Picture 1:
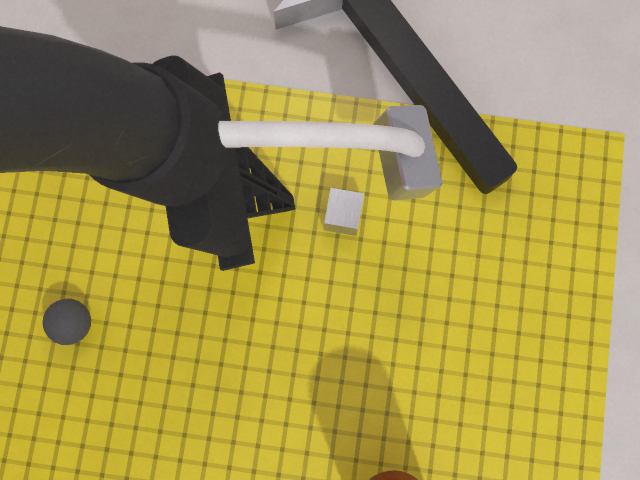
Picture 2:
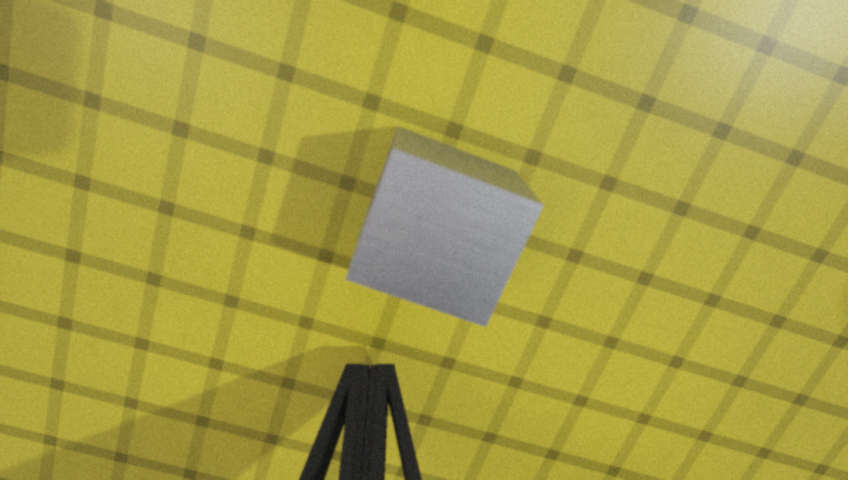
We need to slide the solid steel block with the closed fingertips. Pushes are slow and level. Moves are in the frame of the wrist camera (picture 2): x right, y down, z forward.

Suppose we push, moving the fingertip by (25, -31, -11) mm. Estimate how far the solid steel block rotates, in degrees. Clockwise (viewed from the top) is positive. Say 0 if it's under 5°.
-41

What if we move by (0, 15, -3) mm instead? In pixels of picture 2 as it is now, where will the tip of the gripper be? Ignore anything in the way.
(369, 442)

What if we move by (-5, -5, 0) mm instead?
(350, 349)

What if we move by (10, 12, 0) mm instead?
(415, 428)

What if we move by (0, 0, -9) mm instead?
(366, 384)
